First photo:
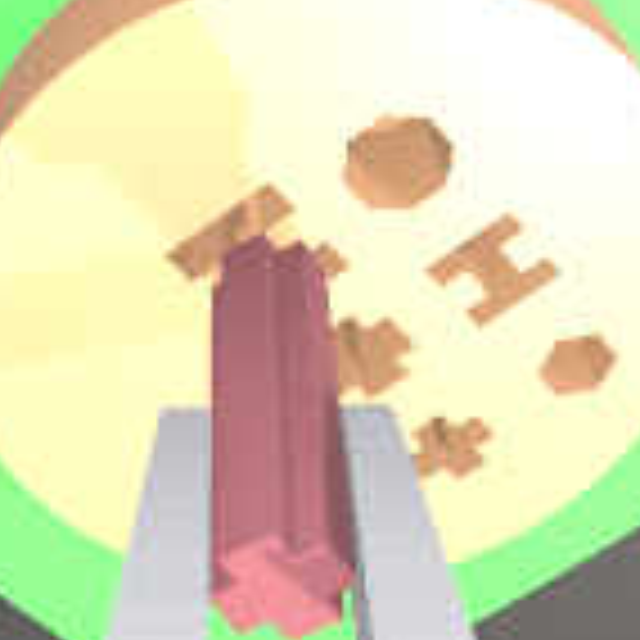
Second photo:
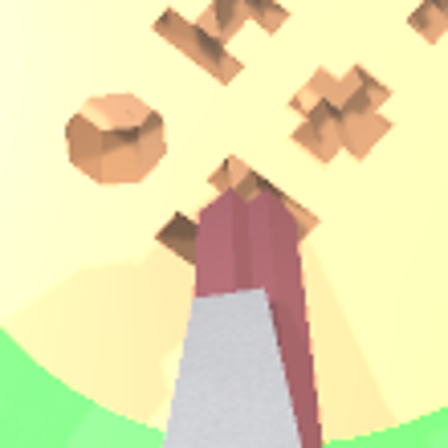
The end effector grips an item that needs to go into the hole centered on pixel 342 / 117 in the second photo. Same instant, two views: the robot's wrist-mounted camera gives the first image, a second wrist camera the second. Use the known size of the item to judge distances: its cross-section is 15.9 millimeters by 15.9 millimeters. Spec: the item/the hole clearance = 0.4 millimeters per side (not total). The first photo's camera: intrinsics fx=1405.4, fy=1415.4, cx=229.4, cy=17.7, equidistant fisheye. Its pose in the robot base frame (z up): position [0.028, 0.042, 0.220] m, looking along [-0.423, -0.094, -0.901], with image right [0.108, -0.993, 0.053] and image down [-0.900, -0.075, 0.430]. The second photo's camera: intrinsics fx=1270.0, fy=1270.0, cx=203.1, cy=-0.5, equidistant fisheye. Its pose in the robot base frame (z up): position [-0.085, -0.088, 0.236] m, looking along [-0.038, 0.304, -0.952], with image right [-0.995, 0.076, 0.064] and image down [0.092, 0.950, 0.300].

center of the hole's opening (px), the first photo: (359, 361)
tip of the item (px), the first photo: (268, 279)
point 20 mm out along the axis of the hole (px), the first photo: (376, 444)
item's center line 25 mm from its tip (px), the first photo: (273, 375)
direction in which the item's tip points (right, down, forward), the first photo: [0.00, -0.36, 0.93]
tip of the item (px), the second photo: (245, 228)
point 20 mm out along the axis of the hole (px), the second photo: (363, 167)
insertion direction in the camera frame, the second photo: [-0.06, -0.30, 0.95]
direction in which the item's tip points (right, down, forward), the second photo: [0.00, -0.36, 0.93]
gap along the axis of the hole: 3.1 mm
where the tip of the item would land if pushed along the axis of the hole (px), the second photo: (243, 220)
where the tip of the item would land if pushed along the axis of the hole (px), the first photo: (267, 267)
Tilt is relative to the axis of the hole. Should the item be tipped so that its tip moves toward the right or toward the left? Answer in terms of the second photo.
Its tip should move toward the left.
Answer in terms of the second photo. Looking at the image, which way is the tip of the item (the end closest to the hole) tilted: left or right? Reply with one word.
right
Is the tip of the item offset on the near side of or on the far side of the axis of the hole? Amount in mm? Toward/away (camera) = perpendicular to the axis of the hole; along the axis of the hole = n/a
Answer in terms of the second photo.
far side, 13.2 mm
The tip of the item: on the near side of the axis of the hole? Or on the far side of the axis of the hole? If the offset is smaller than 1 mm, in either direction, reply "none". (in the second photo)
far side
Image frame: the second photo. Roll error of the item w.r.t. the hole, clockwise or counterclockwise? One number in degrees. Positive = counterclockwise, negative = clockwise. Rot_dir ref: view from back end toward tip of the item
-8
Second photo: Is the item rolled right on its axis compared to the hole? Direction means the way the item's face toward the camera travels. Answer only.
yes
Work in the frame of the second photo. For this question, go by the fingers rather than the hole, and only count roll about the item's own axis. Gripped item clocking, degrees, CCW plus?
+32°
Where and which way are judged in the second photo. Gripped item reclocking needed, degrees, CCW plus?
-32°
